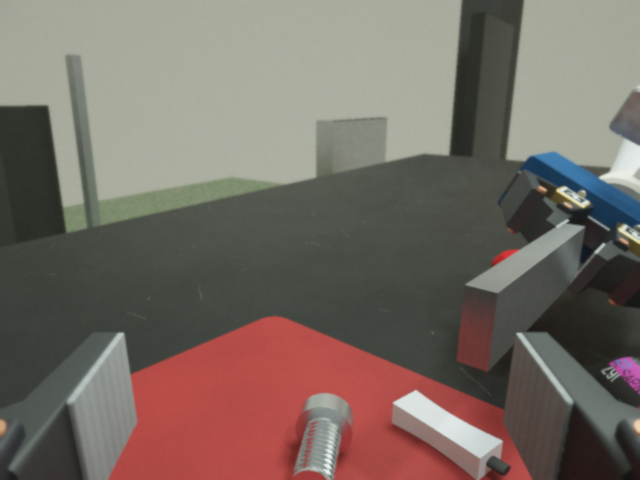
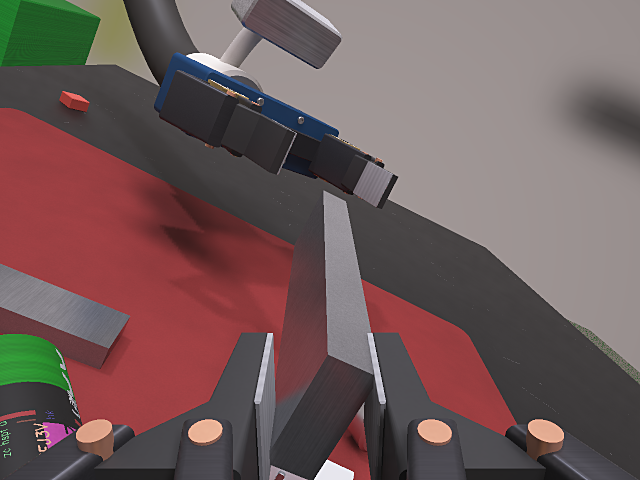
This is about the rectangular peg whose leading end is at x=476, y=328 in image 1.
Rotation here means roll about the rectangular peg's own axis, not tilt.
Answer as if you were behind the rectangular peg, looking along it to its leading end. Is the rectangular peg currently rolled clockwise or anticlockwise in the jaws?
clockwise

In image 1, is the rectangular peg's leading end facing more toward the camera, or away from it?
toward

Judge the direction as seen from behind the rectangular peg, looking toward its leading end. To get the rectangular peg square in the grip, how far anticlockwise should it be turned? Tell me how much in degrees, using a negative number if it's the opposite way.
27.1
